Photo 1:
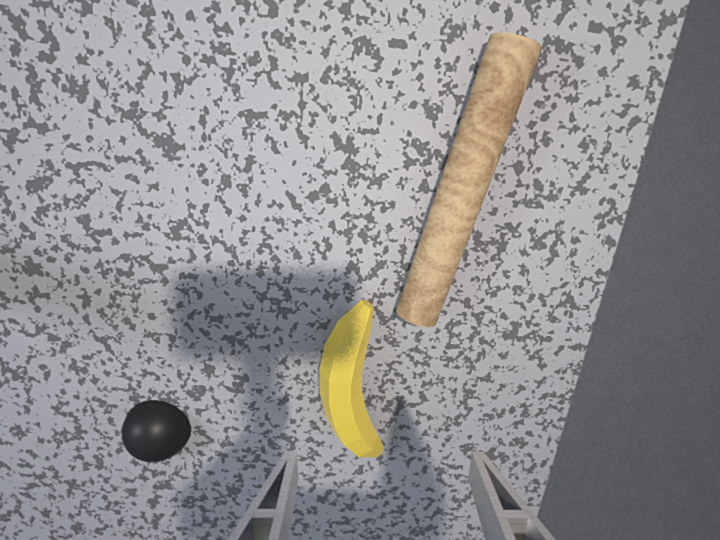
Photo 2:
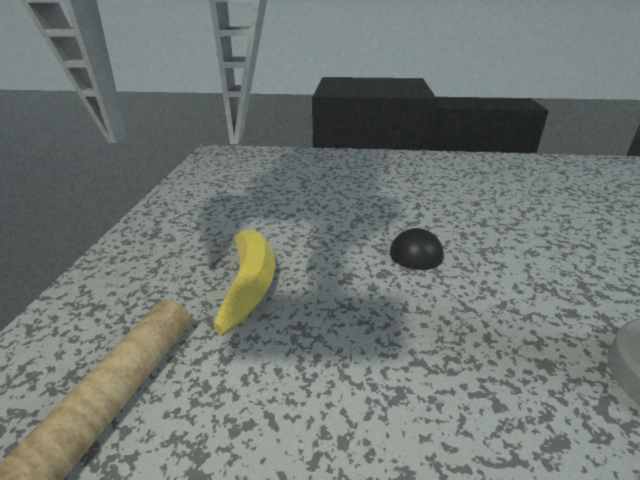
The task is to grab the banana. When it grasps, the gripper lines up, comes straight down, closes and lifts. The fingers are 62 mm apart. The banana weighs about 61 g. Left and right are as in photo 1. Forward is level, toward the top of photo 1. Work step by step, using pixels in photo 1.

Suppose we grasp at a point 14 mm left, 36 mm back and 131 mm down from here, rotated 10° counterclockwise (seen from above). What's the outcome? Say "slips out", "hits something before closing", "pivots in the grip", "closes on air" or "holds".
Open fingertips: (308, 362) and (395, 349)
Their height above the table: 17 mm
Way in: clear.
The fingers overlap it by 9 mm from their tips.
They meet a corner or a slope.
That's too steep for friction to hold.
Answer: slips out
